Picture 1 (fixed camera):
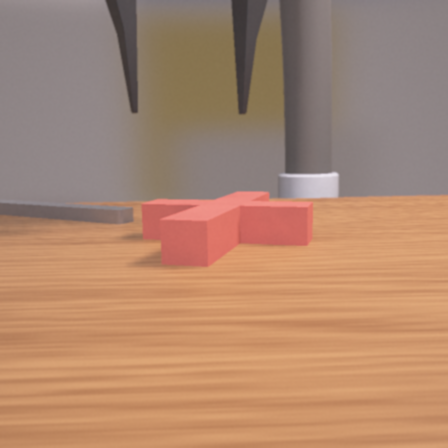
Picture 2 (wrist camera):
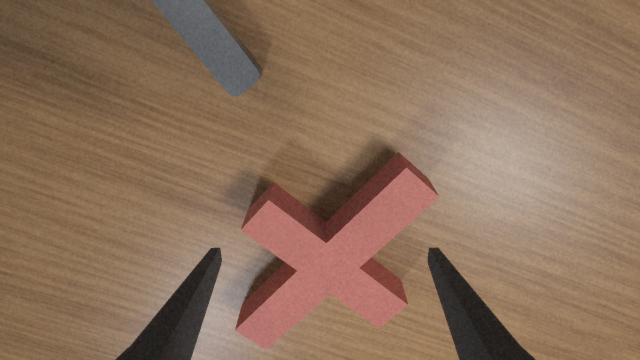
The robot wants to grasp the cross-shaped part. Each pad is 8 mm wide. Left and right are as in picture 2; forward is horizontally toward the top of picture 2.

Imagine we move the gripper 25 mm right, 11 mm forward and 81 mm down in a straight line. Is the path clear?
Yes.
